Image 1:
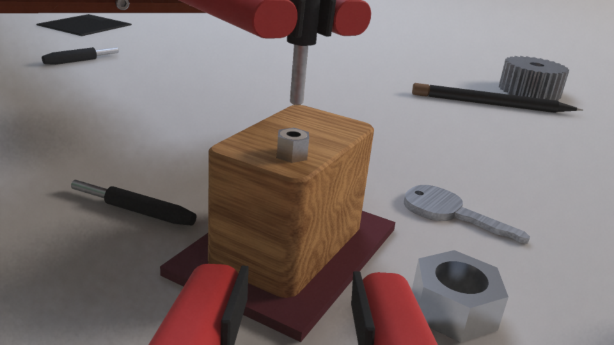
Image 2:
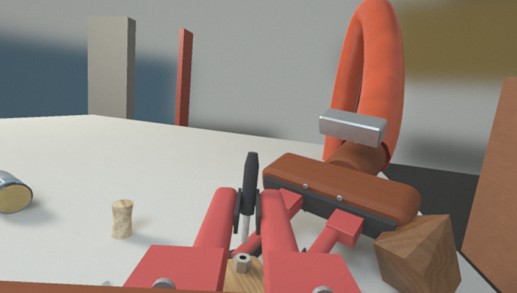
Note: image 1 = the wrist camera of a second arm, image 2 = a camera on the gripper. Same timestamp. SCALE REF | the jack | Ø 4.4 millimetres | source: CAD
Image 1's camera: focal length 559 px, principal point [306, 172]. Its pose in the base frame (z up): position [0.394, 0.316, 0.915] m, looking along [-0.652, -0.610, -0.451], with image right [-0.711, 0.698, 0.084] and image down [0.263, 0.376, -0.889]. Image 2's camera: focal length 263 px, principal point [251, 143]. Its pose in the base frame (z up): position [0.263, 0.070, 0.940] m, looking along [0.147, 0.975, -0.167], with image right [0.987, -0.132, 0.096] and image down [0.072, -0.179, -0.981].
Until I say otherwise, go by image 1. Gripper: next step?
It's lined up and straight, so slide it straight in.
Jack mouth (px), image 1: [293, 134]
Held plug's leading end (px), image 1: [296, 103]
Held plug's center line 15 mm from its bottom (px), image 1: [300, 52]
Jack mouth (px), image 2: [242, 257]
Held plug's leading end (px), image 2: [244, 242]
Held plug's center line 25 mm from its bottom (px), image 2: [248, 200]
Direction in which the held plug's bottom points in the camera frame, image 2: [-0.10, 0.98, 0.17]
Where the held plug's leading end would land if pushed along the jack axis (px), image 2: [242, 257]
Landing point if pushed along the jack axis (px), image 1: [294, 134]
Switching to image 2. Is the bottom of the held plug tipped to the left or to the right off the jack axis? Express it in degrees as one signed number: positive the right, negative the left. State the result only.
0
